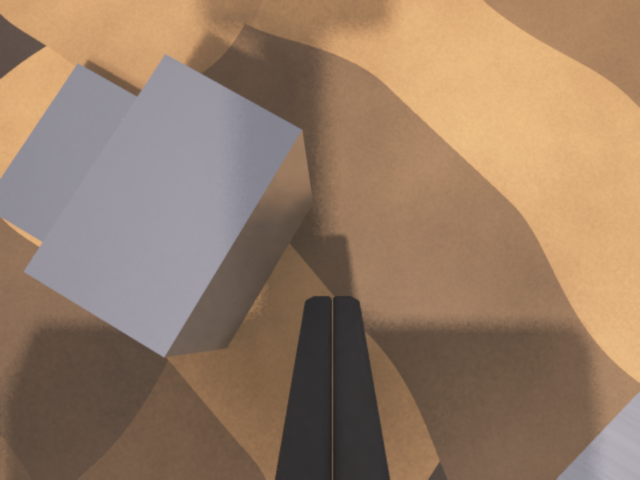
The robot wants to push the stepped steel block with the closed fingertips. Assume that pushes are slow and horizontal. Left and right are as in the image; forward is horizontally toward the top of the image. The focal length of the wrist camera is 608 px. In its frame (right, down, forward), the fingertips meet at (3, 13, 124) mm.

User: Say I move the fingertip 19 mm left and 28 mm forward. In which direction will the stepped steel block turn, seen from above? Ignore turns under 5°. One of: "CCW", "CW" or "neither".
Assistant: CCW
